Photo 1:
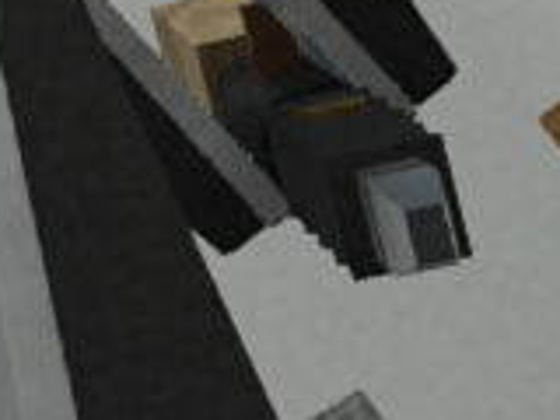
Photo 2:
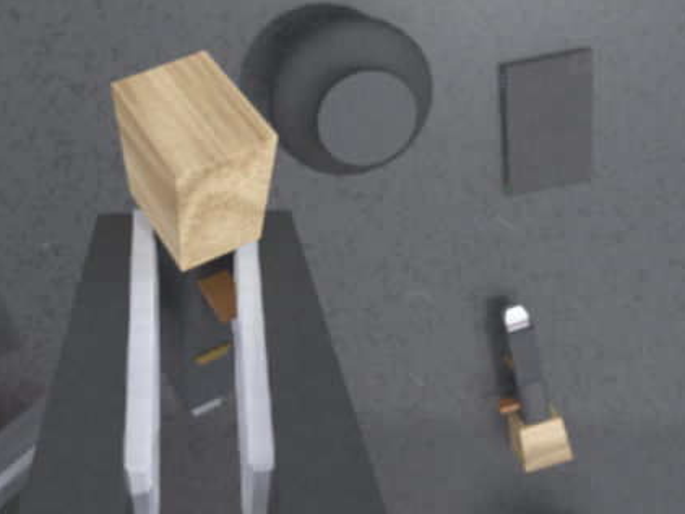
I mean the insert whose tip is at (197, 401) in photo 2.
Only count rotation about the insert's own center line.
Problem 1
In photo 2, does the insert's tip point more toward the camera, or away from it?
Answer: away
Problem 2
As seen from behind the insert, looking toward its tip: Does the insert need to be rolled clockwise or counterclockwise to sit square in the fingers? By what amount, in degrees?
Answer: clockwise, 27°
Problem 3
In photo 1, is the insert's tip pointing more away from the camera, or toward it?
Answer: toward
